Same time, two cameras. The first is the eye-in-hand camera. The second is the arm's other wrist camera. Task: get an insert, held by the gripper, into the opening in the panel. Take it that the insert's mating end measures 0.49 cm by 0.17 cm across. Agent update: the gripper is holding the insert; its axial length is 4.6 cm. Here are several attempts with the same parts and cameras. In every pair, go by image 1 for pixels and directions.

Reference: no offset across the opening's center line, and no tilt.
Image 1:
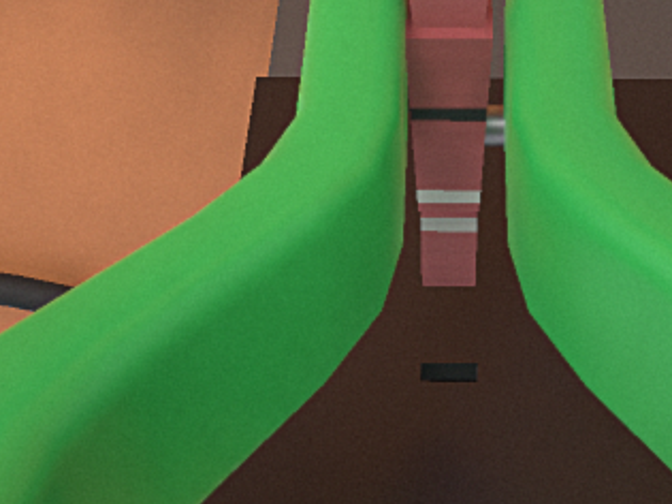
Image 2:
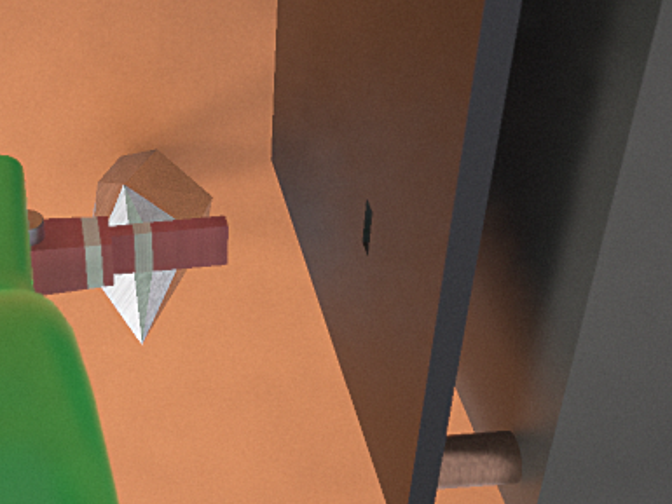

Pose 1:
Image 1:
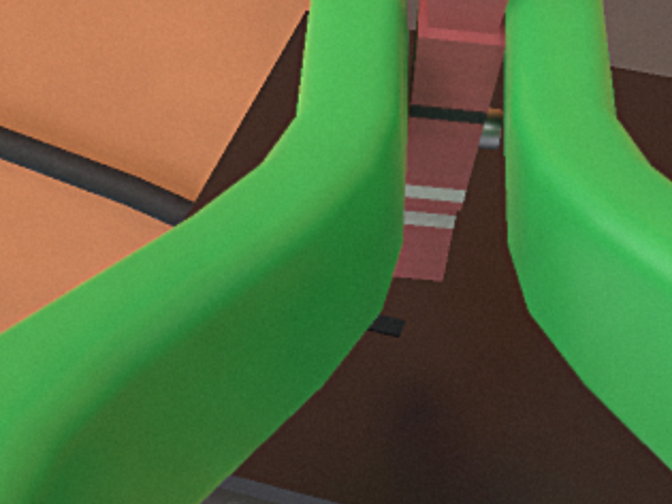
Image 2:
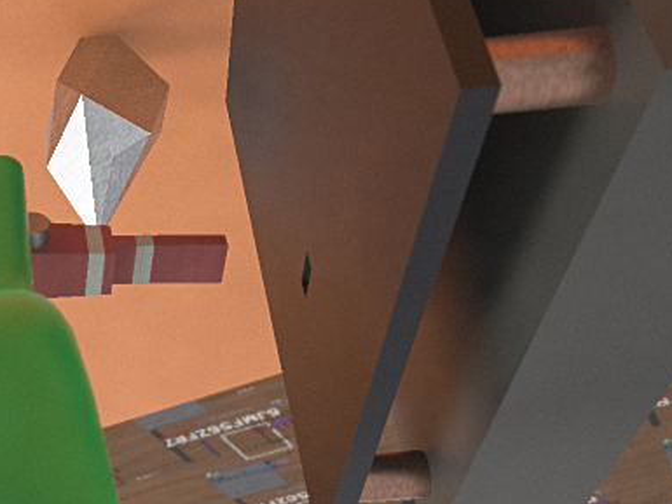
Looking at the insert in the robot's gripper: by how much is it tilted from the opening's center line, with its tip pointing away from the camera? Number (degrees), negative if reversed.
2
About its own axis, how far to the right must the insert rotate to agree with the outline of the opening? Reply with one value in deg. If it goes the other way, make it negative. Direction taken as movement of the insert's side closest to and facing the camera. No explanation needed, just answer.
-16
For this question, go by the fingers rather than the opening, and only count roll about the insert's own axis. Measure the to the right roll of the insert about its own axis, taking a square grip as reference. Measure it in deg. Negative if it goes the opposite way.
0
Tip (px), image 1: (416, 272)
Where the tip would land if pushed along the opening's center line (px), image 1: (417, 332)

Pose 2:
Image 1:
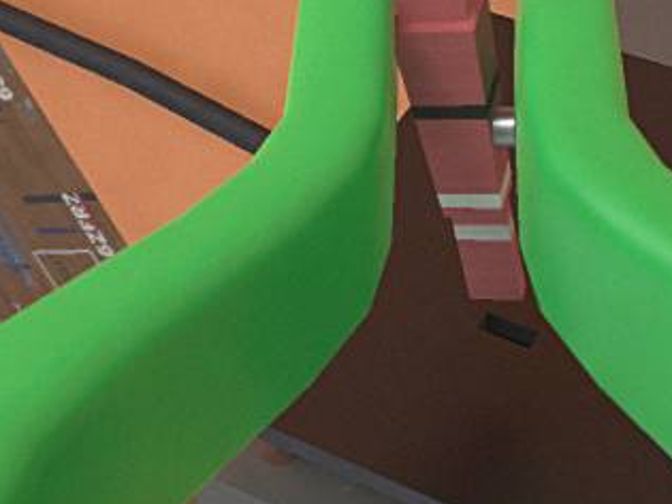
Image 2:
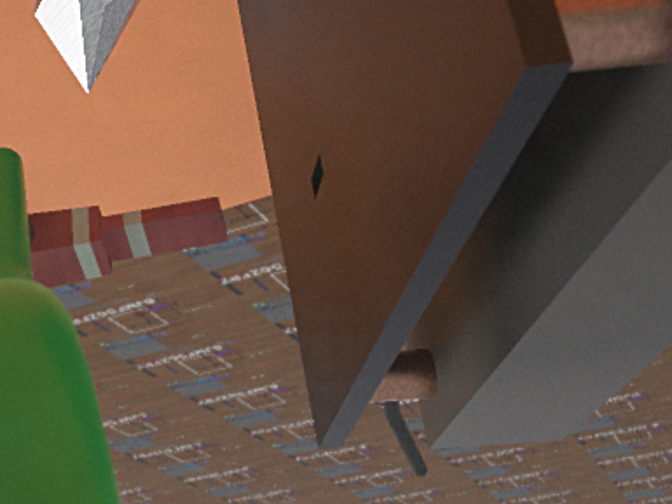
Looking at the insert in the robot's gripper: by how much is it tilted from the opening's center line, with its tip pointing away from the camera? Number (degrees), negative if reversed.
-4
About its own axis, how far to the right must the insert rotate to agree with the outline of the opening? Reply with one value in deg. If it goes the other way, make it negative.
-15
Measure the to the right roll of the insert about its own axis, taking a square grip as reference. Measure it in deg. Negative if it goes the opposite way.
-12
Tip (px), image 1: (498, 293)
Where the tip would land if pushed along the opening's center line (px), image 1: (496, 360)

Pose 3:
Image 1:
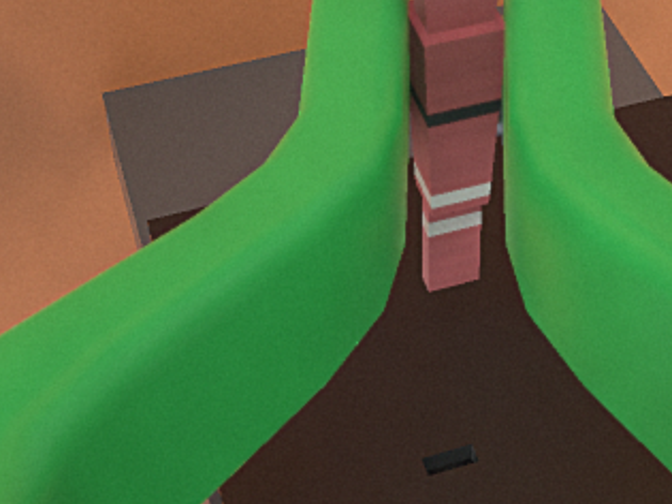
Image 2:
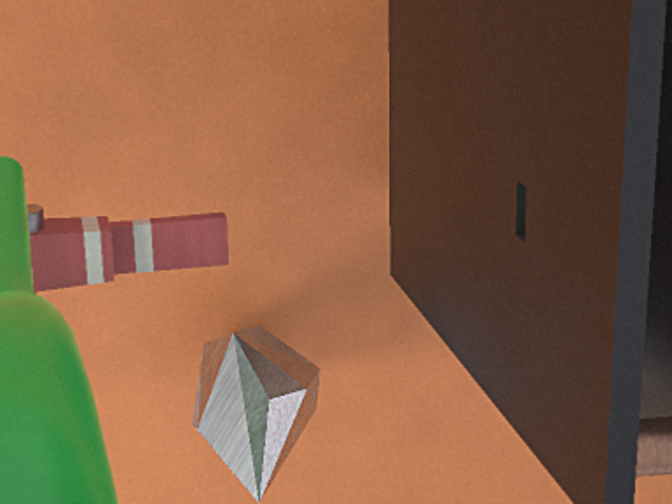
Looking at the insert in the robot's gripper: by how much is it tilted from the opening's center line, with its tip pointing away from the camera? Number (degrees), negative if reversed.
0
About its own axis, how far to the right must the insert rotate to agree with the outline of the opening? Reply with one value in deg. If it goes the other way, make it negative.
0
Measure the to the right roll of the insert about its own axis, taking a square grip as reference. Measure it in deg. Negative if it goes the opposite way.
20
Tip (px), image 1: (450, 279)
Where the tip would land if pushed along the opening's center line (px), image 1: (450, 459)

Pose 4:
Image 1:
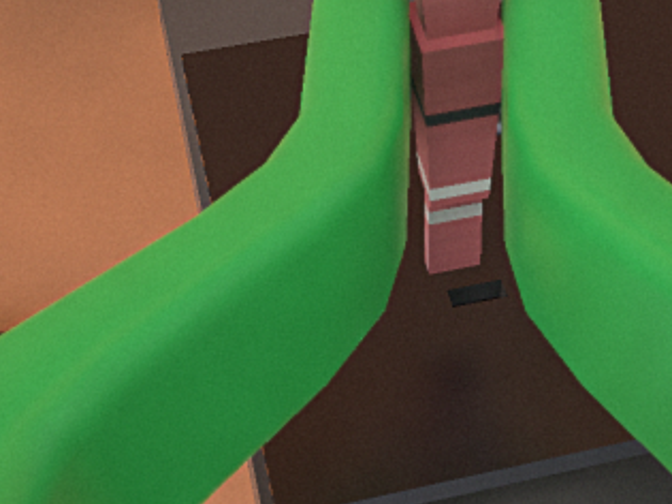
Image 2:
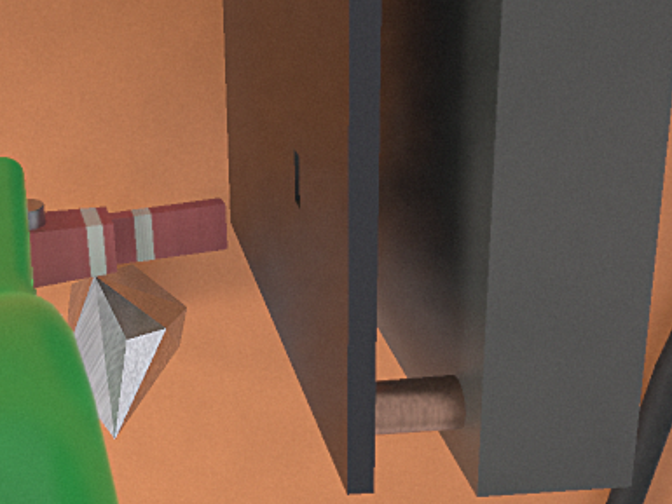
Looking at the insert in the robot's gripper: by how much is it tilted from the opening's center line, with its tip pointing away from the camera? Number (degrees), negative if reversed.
5
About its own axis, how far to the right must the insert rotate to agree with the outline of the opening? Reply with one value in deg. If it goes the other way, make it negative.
1
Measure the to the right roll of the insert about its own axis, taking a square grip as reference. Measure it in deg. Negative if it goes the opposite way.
15
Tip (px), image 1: (452, 262)
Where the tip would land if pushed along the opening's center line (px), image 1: (452, 316)
